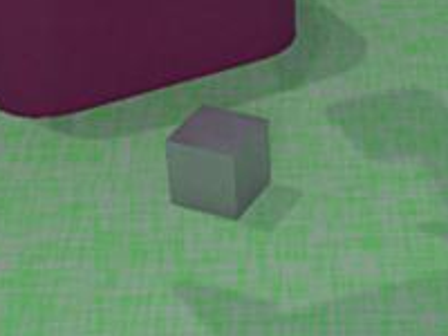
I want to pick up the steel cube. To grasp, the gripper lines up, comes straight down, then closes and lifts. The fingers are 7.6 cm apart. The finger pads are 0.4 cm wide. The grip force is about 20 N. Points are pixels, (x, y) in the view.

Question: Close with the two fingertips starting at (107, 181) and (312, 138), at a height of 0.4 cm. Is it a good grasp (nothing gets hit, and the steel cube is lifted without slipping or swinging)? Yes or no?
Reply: No
